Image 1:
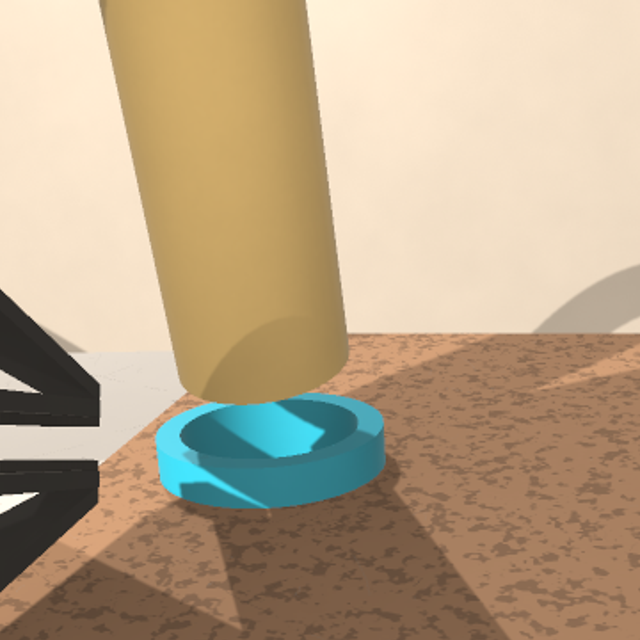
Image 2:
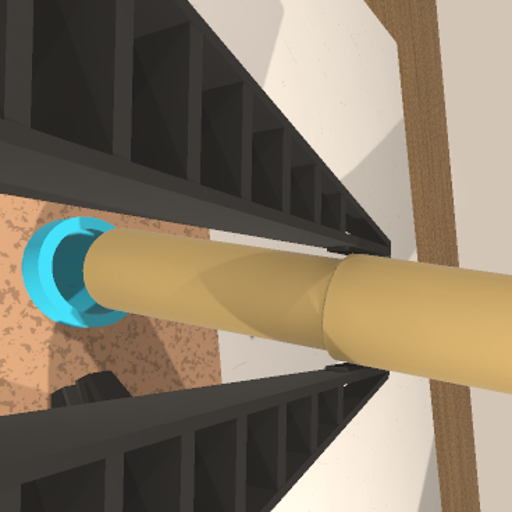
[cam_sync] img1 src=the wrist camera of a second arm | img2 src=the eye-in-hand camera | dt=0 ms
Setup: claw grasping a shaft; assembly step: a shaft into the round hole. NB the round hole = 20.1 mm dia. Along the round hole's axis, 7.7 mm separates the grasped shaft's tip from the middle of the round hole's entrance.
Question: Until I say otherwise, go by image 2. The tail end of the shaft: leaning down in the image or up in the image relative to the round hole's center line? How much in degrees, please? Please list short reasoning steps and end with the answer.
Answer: Tip at (122, 269)
50 mm back along its center line: (320, 302)
If it were straight, that would be at (321, 249)
The difference has a component of 51.8 px down in the image
At about 4.86 px/mm, that's 51.8 / 4.86 = 10.7 mm
Its tail end leans asin(10.7 / 50) = 12° that way, so its tip points up in the image
So: Down, 12°
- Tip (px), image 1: (263, 361)
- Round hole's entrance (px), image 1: (268, 426)
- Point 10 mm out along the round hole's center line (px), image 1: (261, 340)
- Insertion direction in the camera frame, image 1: [0.09, 0.94, 0.32]
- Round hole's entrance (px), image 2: (95, 272)
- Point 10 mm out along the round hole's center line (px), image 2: (131, 268)
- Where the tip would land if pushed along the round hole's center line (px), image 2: (95, 271)
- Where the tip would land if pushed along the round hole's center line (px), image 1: (268, 426)
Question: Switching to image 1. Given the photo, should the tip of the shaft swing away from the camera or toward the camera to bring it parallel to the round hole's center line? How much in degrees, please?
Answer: Toward, 12°
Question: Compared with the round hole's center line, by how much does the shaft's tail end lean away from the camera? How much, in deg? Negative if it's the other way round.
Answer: -12
